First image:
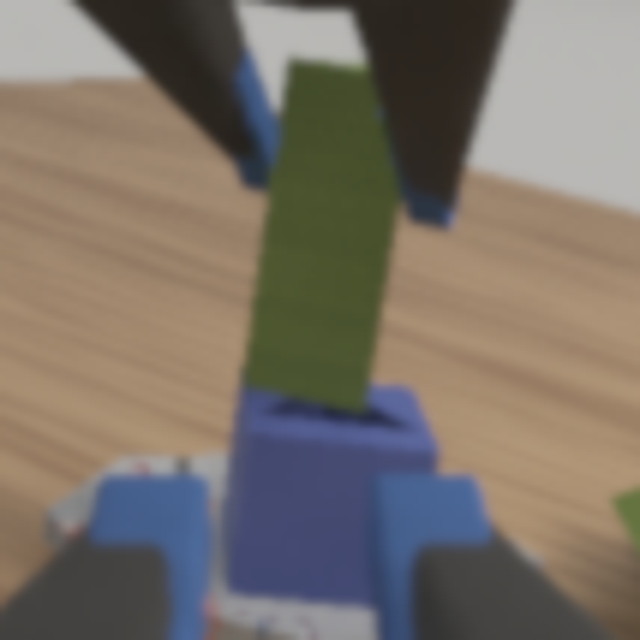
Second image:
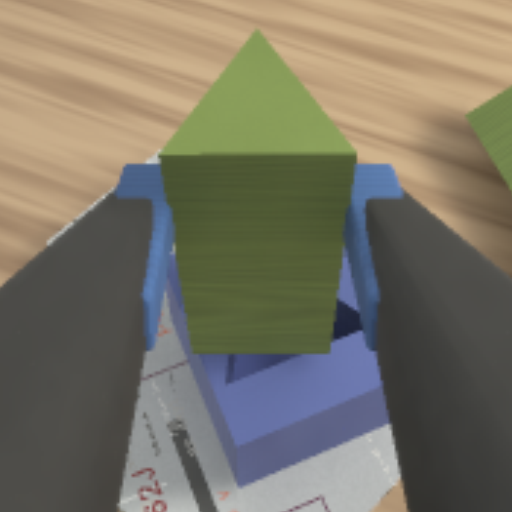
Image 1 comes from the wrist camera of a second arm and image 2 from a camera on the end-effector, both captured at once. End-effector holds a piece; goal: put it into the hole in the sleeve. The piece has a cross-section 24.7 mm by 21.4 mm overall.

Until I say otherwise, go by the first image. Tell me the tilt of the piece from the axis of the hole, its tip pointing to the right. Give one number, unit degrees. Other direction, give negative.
0
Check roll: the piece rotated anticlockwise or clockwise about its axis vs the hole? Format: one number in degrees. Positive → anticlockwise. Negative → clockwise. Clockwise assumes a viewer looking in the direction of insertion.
-23
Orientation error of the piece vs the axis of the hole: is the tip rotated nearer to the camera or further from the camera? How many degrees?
Nearer, 4 degrees
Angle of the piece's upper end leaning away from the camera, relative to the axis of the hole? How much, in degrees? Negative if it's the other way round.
4
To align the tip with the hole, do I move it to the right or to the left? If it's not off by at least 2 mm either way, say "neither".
Right
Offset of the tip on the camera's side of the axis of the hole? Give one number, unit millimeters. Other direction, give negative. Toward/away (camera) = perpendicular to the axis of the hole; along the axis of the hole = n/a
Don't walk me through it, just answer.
1
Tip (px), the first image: (314, 393)
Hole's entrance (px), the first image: (336, 408)
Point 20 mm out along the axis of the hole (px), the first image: (351, 307)
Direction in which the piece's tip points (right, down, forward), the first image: [-0.14, 0.94, 0.30]
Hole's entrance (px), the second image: (282, 313)
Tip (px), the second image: (260, 317)
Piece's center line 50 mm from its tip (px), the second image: (258, 158)
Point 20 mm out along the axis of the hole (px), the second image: (286, 266)
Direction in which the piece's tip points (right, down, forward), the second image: [0.01, 0.56, 0.83]
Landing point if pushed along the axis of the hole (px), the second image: (260, 323)
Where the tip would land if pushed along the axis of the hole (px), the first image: (312, 406)
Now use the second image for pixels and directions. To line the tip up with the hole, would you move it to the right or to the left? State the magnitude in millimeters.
Right, 4 mm
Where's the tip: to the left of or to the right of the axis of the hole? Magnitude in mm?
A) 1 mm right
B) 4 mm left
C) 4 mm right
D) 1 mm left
B
